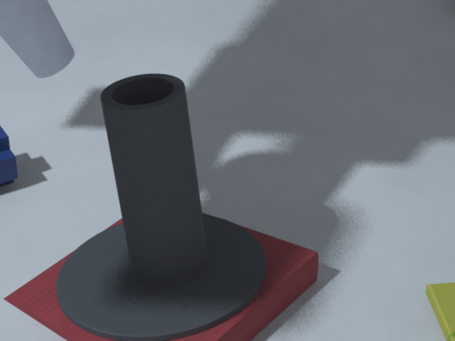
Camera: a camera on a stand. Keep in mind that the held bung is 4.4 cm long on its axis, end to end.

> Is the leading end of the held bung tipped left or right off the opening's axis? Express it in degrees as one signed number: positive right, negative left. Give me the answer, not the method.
21
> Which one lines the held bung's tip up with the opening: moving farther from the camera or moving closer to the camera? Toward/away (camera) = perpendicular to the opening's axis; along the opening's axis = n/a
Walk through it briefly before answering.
Leading end at (54, 62), opening at (142, 91)
Gap along the axis ≈ 8.7 mm
Pushed straight in, it lands at (60, 91)
Its miss has a component of 13.6 px farther from the camera
Scale that way ≈ 1.46 px/mm
Offset = 13.6 / 1.46 = 9.3 mm
Answer: closer
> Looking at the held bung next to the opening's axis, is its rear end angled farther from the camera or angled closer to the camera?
closer
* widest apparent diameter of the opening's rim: 63 px
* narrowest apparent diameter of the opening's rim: 26 px
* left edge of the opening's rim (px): (111, 96)
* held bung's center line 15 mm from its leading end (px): (24, 20)
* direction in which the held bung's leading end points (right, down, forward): [0.42, 0.69, 0.58]
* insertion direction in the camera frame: [0.10, 0.87, 0.49]
